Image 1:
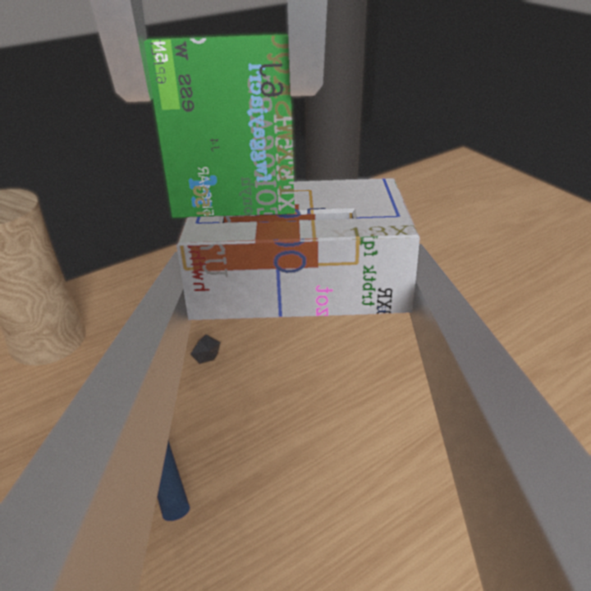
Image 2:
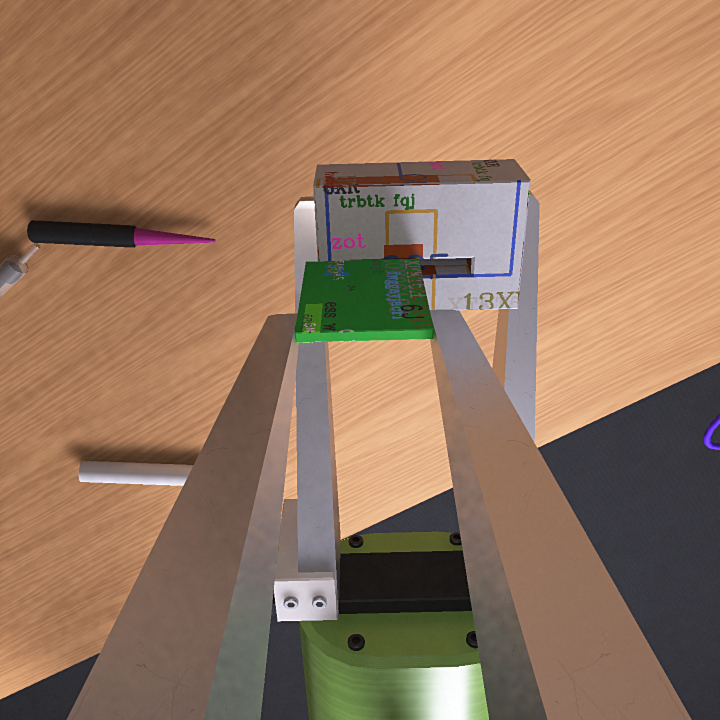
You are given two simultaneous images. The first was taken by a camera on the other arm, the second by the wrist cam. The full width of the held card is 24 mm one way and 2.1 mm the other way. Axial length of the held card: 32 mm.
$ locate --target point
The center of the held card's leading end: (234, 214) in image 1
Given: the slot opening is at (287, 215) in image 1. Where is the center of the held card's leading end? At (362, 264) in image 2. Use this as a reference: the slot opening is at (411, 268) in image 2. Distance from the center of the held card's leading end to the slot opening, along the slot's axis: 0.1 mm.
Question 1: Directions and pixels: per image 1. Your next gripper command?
Shift the held card 10 mm right and 2 mm towards the camera. Then slide it straight in.
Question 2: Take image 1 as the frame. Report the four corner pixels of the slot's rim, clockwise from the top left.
(223, 213), (352, 209), (354, 217), (221, 221)
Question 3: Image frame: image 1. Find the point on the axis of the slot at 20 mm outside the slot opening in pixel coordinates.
(283, 111)
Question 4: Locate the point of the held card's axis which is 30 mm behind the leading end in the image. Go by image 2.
(364, 330)
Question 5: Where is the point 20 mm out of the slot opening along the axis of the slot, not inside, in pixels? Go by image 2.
(419, 310)
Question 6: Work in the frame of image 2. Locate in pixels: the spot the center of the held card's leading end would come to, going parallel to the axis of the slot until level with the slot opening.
(362, 264)
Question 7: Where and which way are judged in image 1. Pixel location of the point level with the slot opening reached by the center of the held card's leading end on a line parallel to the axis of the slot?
(234, 214)
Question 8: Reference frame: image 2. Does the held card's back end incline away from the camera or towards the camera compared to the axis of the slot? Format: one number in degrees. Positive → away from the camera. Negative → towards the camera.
0
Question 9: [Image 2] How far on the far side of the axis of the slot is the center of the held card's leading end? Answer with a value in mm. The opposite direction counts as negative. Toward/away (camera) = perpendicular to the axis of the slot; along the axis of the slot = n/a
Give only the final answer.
-2
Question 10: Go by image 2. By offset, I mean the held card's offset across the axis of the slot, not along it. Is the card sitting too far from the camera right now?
No
